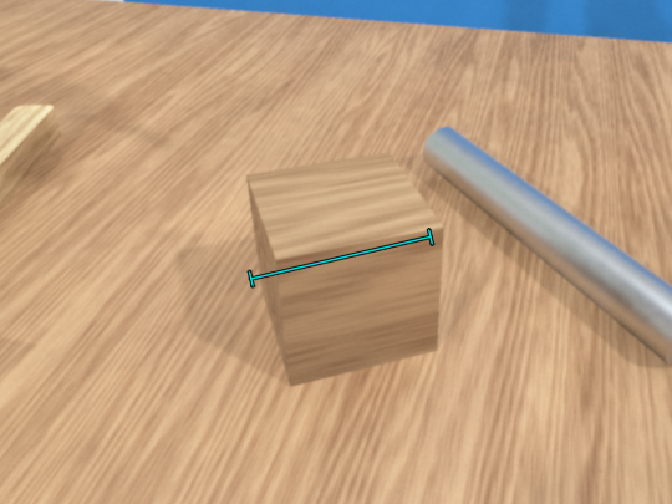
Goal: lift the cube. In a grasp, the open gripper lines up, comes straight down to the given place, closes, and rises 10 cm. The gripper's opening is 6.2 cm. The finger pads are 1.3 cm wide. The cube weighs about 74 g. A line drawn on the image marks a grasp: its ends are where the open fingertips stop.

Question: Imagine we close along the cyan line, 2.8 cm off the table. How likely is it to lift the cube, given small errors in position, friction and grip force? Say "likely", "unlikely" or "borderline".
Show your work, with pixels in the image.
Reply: Open fingertips: (251, 278) and (430, 236)
Way in: clear.
The fingers overlap it by 2.1 cm from their tips.
Width at the pads: 4.9 cm
Once gripped, the pads press on it head-on.
Weight: about 74 g
Center of mass: (342, 263), 0.1 cm horizontally from the middle of where it's gripped
The pads can hold that.
Answer: likely
